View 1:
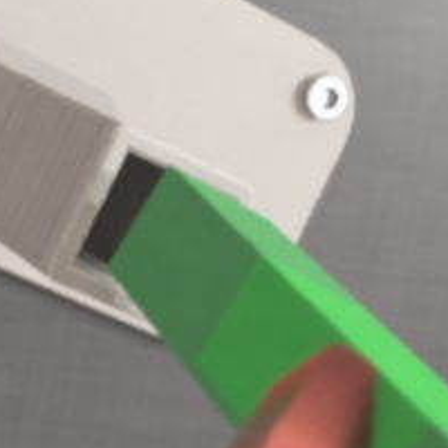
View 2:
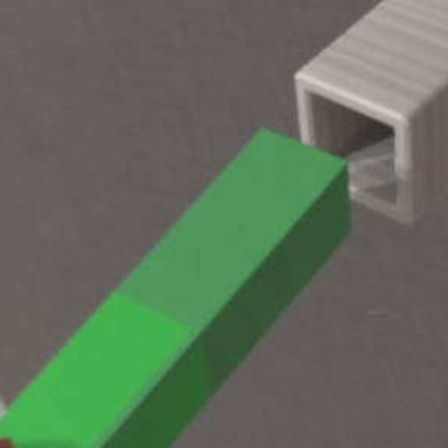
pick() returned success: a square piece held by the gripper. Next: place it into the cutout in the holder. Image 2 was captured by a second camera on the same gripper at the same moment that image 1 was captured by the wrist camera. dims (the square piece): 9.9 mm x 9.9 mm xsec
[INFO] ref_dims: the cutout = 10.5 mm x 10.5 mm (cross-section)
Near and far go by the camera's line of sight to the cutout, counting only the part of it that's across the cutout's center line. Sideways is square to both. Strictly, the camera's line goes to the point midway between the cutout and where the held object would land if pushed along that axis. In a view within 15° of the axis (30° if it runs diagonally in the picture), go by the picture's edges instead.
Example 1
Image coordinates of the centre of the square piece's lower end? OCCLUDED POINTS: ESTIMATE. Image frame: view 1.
(186, 241)

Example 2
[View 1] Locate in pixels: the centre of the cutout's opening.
(154, 233)

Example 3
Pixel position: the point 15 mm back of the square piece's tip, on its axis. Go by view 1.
(240, 299)

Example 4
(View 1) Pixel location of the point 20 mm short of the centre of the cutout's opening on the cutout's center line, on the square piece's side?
(247, 288)

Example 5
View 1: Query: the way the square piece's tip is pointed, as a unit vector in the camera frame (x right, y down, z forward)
[-0.37, -0.33, 0.87]

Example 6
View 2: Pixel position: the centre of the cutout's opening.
(351, 151)

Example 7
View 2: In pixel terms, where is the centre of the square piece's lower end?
(311, 175)

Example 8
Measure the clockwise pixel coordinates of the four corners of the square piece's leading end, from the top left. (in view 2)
(272, 131), (346, 159), (349, 219), (278, 190)

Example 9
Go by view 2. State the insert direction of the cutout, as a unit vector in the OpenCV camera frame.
[0.71, -0.63, 0.31]

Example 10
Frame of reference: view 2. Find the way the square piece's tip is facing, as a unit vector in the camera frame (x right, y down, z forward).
[0.63, -0.70, 0.34]

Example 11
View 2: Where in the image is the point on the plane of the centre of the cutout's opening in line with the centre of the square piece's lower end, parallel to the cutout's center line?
(345, 145)

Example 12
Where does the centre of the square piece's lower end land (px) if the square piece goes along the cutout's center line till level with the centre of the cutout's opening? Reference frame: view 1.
(163, 227)

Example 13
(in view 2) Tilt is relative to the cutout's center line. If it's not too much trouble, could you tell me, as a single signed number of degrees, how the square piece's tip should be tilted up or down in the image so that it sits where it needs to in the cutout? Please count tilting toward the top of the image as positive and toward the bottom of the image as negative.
-7°

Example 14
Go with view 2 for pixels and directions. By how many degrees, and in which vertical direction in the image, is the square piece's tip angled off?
7° up

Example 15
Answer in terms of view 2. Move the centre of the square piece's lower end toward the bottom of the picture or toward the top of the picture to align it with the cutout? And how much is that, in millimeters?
Down, 0.8 mm

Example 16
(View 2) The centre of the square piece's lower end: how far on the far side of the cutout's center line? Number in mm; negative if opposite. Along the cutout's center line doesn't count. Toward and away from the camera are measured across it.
+0.1

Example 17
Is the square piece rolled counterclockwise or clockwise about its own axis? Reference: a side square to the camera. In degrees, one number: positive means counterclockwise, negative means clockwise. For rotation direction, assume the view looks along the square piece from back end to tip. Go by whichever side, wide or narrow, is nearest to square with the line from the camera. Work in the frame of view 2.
+30

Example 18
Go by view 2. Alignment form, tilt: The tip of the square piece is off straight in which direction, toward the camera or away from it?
The tip is off straight by 2° away from the camera.

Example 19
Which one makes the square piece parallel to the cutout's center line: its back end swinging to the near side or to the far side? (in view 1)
Far side
